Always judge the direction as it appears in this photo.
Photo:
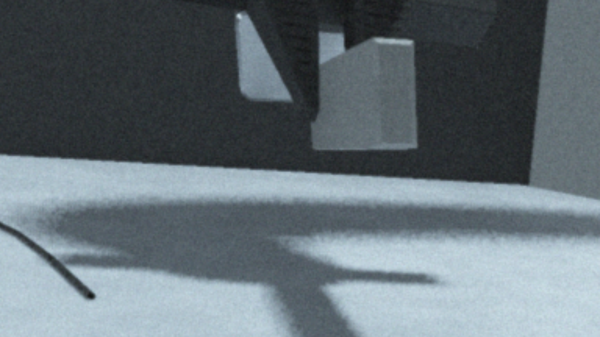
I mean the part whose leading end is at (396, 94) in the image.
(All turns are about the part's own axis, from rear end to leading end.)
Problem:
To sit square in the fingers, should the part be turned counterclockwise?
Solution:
no
